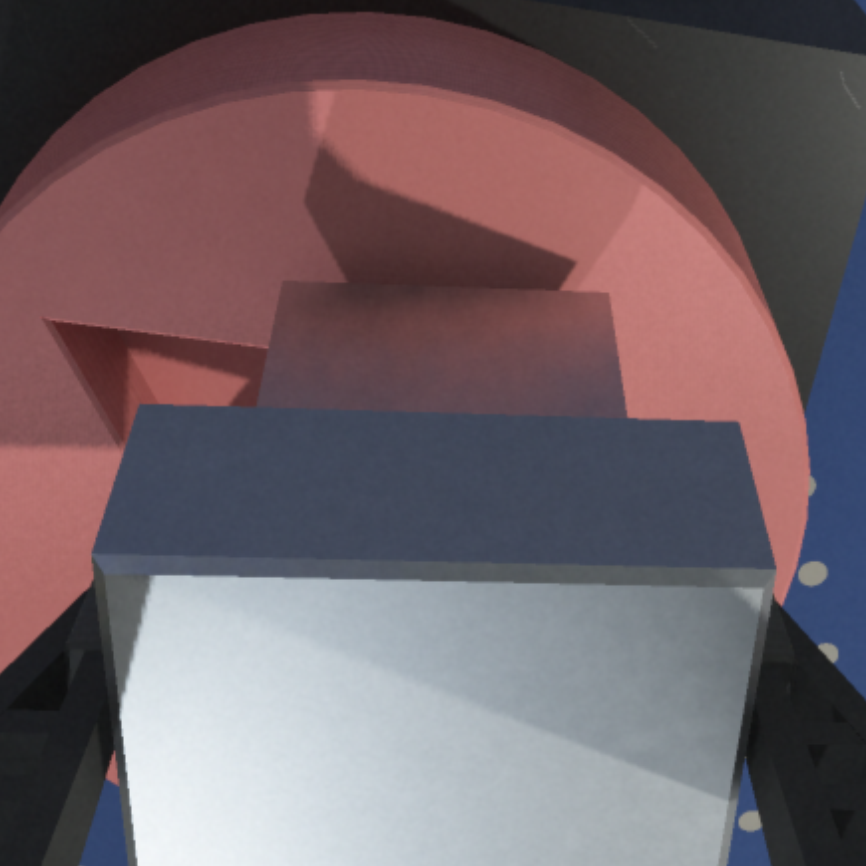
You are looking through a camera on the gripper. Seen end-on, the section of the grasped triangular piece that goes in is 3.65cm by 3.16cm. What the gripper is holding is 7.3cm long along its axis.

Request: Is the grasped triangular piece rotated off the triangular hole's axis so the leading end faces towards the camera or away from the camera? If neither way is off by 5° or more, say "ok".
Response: ok
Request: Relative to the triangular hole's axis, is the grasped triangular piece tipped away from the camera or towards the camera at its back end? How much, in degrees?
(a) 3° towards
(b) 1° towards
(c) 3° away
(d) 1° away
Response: c
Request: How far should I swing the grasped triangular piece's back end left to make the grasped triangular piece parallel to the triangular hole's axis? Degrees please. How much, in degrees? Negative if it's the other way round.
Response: 0
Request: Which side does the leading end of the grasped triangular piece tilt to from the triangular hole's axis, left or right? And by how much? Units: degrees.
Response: 0°
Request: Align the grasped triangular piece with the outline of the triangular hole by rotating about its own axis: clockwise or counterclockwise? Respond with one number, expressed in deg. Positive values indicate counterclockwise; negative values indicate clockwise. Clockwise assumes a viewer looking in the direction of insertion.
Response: -7
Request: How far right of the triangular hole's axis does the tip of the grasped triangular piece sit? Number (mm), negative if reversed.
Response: 23.6
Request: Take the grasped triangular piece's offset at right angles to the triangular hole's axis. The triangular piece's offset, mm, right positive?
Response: 23.6 mm
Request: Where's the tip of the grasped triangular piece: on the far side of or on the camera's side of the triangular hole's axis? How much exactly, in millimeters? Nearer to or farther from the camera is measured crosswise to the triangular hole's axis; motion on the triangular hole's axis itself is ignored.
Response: 15.5 mm to the camera's side
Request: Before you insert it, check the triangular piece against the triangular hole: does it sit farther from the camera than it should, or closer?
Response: Closer
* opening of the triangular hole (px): (231, 439)
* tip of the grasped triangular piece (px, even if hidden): (444, 363)
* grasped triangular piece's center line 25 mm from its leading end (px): (441, 483)
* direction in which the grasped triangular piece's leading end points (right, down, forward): [-0.05, -0.56, 0.83]
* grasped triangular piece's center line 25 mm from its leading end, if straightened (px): (444, 472)
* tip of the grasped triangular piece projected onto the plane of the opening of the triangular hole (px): (445, 351)
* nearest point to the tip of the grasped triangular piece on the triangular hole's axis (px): (229, 451)
